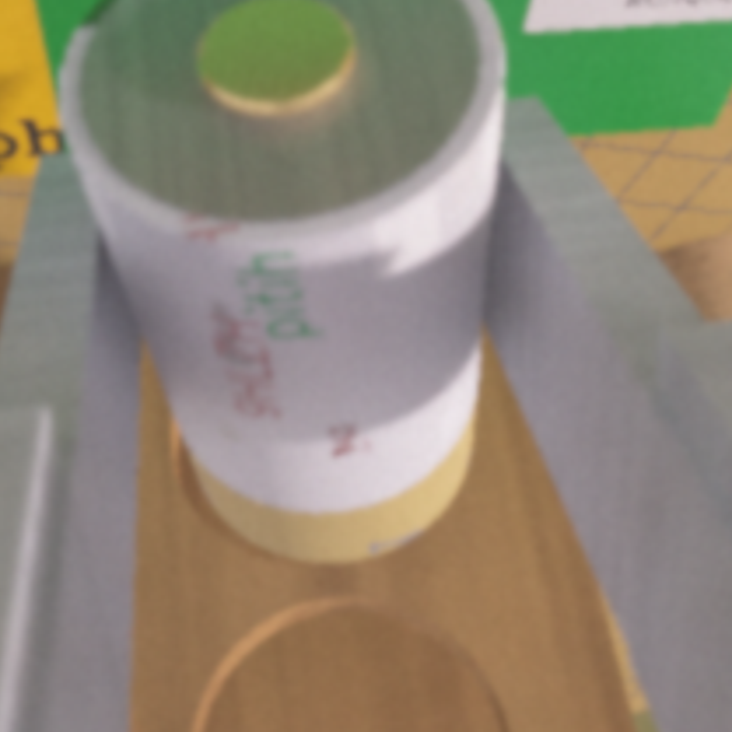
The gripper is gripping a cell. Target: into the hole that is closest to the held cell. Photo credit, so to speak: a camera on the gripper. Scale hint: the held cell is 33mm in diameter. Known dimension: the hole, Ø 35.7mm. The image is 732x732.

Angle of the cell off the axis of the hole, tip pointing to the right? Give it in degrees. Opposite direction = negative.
+2.2

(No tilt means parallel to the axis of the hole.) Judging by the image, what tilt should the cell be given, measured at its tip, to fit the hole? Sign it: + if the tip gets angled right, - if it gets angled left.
-2.2°

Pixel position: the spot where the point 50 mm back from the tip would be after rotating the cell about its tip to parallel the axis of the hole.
(315, 162)

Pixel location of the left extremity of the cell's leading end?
(192, 440)

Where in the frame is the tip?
(330, 428)

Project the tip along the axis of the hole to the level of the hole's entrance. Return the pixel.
(332, 469)

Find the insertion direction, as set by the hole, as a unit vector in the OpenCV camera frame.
[0.07, 0.54, 0.84]

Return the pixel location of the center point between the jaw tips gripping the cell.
(298, 224)

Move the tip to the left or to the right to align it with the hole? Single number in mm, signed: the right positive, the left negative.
-2.8

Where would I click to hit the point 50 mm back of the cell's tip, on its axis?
(290, 155)

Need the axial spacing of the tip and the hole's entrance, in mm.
12.0 mm

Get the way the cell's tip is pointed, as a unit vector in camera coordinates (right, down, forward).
[0.11, 0.55, 0.83]

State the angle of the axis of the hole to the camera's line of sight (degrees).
25.3°

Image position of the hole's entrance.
(307, 430)

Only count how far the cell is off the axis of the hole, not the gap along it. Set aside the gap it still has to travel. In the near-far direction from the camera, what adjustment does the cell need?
Move it farther from the camera.

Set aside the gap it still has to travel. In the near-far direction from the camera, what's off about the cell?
It's too near the camera.

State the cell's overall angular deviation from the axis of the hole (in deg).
2.5°
